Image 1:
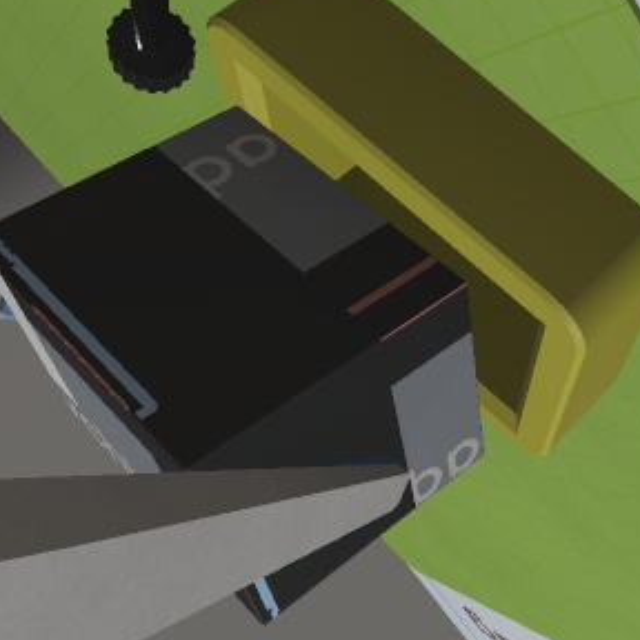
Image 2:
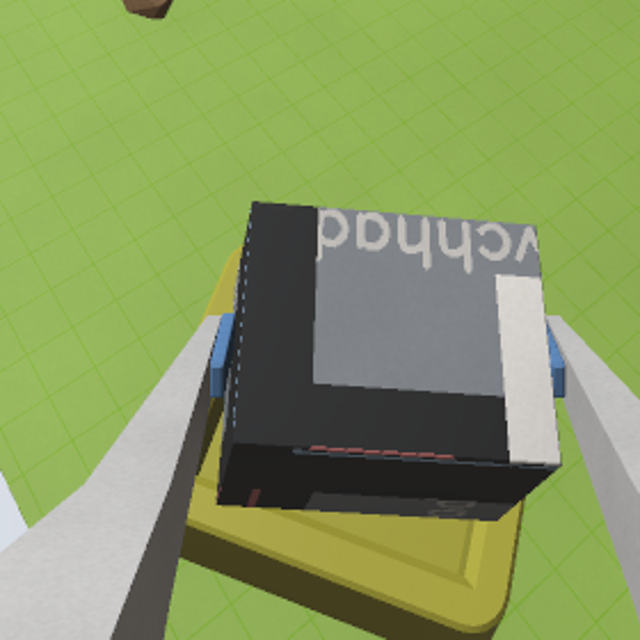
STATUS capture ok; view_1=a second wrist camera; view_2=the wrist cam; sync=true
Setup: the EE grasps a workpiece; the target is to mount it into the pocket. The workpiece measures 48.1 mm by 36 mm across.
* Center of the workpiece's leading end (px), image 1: [365, 283]
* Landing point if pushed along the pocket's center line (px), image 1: [387, 264]
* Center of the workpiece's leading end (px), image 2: [358, 398]
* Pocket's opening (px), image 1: [389, 266]
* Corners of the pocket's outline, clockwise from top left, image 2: [262, 272], [506, 355], [466, 572], [186, 466]
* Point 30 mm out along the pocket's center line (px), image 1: [227, 407]
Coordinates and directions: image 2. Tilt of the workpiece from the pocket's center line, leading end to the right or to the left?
Left
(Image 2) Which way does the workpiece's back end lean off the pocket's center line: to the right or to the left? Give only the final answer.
Right
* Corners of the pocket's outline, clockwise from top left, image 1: [246, 77], [532, 321], [507, 423], [280, 224]
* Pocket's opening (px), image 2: [354, 407]
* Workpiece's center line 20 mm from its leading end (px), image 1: [244, 358]
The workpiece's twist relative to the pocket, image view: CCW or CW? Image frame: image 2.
CCW
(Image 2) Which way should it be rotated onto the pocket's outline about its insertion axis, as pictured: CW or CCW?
CW
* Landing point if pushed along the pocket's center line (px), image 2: [356, 409]
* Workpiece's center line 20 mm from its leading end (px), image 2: [377, 362]
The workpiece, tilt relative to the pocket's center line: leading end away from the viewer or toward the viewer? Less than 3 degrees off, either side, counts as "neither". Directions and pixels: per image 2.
Away
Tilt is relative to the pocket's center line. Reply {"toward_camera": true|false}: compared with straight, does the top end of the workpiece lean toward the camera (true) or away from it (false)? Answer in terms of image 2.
{"toward_camera": true}
